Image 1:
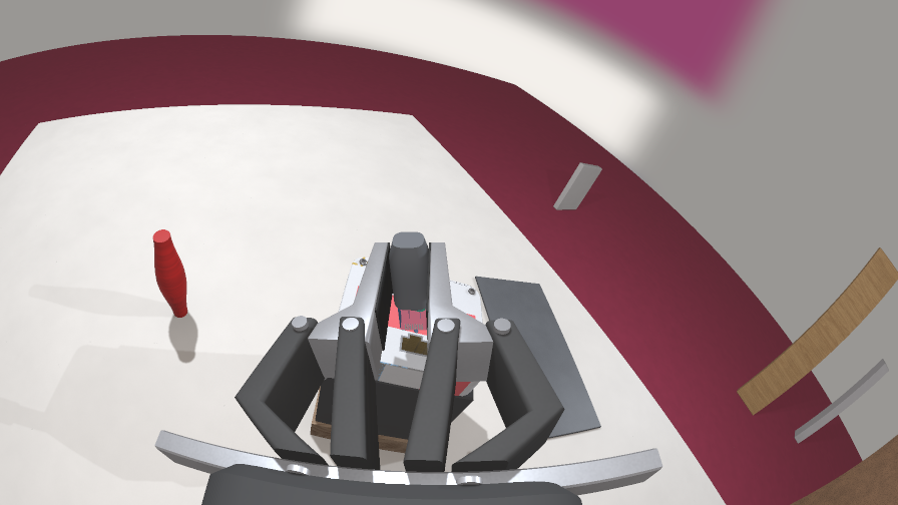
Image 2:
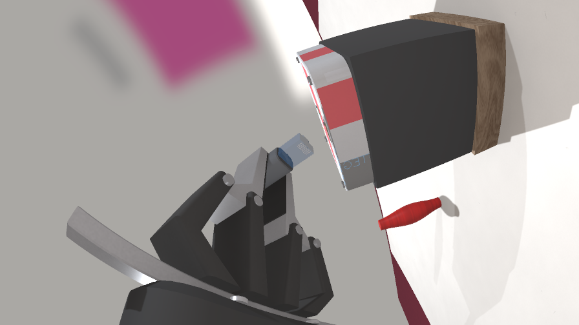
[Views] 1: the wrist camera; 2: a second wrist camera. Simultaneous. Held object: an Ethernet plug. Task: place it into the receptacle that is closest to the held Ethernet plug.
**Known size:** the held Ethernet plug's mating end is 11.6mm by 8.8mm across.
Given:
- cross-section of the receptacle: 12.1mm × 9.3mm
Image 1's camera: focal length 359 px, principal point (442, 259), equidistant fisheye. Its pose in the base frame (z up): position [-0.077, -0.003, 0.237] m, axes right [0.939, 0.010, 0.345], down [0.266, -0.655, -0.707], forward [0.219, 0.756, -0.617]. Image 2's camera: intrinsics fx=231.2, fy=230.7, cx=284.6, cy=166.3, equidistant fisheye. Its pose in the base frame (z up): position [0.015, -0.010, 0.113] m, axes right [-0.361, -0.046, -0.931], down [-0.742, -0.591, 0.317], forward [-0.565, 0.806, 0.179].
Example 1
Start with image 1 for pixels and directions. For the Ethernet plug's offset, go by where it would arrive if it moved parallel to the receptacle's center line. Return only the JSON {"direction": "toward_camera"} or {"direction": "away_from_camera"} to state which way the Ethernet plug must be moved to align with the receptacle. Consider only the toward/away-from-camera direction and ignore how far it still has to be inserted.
{"direction": "toward_camera"}
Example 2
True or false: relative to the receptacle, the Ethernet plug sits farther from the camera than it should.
True
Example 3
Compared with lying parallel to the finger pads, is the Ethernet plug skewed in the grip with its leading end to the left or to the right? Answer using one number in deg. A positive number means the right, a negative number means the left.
0
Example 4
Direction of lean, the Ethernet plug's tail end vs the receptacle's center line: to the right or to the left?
Left
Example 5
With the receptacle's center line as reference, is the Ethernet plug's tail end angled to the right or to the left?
Left
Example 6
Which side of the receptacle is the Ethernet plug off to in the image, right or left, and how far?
Left, 4.5 mm
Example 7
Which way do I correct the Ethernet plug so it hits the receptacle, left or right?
right
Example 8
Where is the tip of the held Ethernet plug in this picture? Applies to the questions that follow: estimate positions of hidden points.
(414, 324)
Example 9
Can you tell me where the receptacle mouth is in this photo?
(414, 346)
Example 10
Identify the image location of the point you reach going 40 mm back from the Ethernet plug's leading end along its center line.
(408, 249)
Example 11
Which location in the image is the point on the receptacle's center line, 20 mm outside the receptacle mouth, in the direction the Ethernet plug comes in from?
(429, 320)
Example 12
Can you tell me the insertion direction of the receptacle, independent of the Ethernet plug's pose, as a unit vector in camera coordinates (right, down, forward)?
[-0.34, 0.71, 0.62]
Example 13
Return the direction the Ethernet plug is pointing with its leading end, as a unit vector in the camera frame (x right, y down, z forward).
[0.00, 0.79, 0.61]
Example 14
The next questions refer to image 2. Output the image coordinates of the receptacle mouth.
(327, 131)
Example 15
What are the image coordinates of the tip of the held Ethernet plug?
(306, 143)
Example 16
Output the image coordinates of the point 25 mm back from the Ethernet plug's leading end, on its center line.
(271, 167)
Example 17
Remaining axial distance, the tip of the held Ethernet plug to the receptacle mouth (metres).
0.0121 m
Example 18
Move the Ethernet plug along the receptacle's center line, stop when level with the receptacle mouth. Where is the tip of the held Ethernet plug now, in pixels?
(328, 135)
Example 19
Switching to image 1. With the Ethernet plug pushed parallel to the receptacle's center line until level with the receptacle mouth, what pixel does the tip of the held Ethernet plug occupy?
(406, 339)
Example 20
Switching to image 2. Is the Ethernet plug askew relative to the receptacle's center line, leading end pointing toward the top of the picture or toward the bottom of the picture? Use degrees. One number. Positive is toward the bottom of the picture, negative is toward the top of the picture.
-16
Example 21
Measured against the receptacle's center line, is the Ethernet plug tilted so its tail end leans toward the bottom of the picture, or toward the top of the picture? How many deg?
Down, 16 degrees
